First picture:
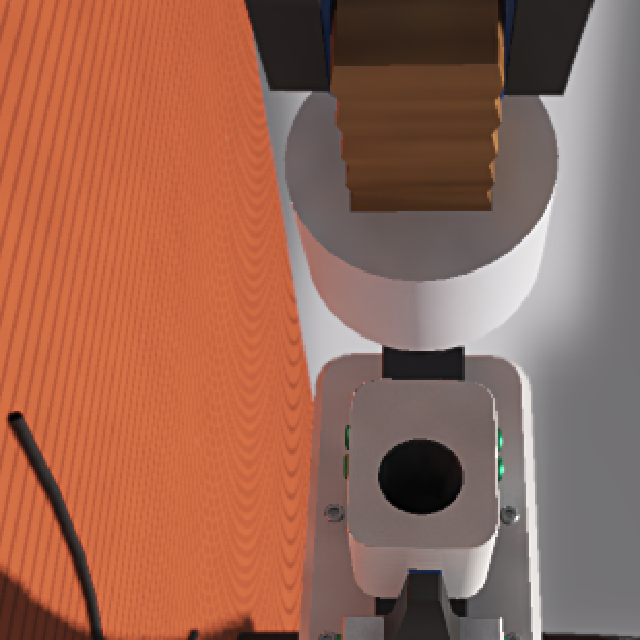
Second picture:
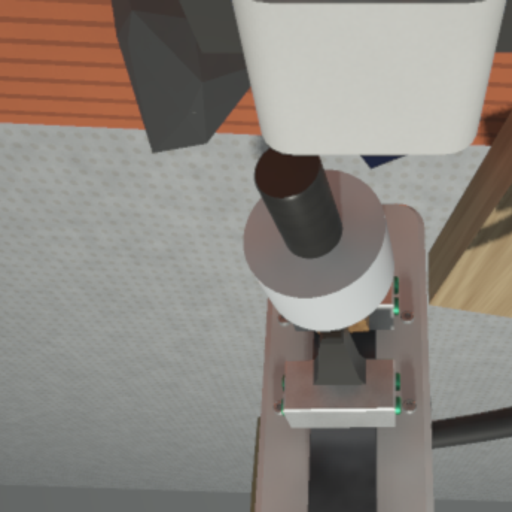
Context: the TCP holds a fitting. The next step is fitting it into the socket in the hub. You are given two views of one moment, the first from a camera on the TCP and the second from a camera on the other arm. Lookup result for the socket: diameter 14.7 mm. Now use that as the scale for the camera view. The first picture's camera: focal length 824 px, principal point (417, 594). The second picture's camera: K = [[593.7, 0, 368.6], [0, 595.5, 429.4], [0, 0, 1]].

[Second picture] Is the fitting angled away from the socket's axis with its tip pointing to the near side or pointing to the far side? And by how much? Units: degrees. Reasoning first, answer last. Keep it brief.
Tip at (286, 168)
50 mm back along its center line: (338, 292)
If it were straight, that would be at (310, 299)
The difference has a component of 3.9 px to the far side
At about 3.2 px/mm, that's 3.9 / 3.2 = 1.2 mm
Its rear end leans asin(1.2 / 50) = 1° that way, so its tip points to the near side
Answer: 1° to the near side

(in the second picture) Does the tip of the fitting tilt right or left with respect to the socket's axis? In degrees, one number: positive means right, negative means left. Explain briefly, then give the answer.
Tip at (286, 168)
50 mm back along its center line: (338, 292)
If it were straight, that would be at (310, 299)
The difference has a component of 28.6 px right
At about 3.62 px/mm, that's 28.6 / 3.62 = 7.9 mm
Its rear end leans asin(7.9 / 50) = 9° that way, so its tip points left
Answer: -9
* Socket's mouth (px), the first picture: (420, 476)
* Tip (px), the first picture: (425, 320)
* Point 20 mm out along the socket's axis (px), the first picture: (423, 414)
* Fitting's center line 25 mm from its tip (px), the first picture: (423, 225)
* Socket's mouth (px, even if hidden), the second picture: (388, 87)
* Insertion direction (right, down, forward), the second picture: [0.00, -0.30, -0.95]
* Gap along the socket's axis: 18.5 mm
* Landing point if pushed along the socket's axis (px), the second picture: (271, 88)
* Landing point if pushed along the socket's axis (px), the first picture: (423, 385)

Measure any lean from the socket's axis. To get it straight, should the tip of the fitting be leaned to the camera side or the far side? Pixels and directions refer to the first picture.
Lean it 9° to the camera side.

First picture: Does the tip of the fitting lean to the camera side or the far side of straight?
It leans to the far side, by 9°.

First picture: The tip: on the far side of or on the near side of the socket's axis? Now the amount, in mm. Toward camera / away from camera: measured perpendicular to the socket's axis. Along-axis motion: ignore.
19.4 mm to the far side

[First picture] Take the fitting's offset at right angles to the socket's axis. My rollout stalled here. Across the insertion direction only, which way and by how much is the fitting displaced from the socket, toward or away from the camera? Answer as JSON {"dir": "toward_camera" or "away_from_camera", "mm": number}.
{"dir": "away_from_camera", "mm": 19.4}

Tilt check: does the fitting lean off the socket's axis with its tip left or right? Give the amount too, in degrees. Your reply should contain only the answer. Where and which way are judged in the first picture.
2° right

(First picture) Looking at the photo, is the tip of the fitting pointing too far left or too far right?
It's pointing too far right.
